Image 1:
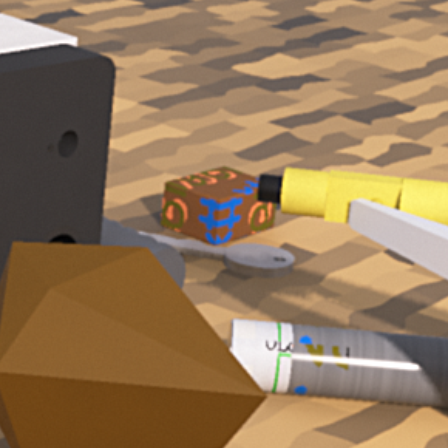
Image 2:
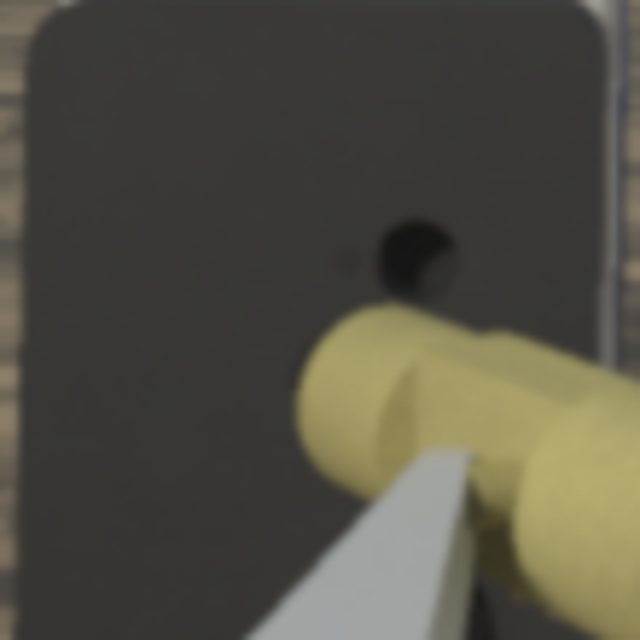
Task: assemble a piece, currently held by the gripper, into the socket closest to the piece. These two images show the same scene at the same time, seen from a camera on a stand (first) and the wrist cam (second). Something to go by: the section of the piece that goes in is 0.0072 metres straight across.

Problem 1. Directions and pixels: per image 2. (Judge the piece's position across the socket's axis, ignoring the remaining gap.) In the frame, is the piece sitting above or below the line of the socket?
Above
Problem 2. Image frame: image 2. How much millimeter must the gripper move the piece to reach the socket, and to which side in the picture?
1.4 mm to the left
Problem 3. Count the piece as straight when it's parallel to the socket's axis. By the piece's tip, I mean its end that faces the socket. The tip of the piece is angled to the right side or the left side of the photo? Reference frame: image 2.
It is angled to the left side.
